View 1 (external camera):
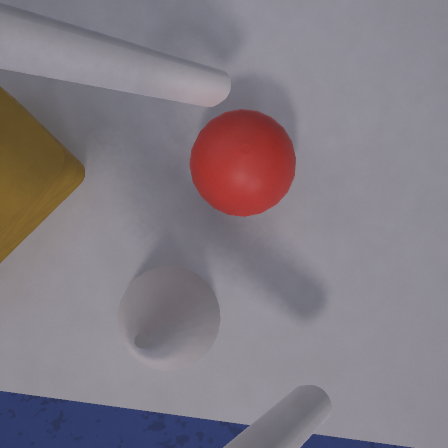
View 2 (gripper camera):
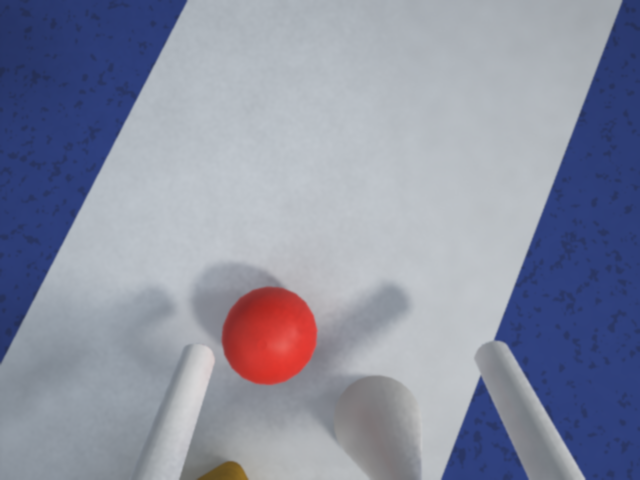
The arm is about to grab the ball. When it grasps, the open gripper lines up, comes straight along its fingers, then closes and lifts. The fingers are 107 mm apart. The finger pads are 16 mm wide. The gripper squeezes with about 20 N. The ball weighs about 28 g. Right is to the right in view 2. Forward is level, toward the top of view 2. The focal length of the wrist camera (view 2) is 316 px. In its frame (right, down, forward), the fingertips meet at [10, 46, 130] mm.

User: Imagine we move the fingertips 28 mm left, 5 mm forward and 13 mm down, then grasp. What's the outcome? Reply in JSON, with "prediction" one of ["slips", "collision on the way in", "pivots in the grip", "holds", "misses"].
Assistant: {"prediction": "holds"}
